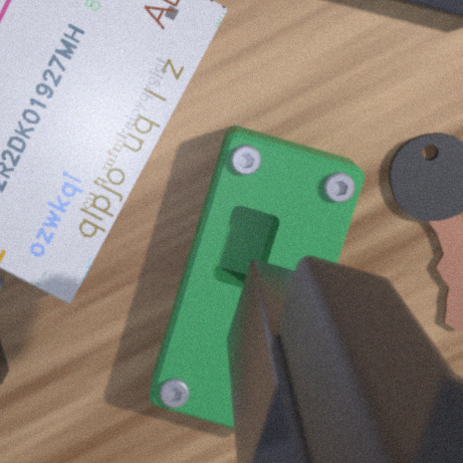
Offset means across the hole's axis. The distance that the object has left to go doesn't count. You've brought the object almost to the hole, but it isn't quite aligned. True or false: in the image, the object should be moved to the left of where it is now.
True
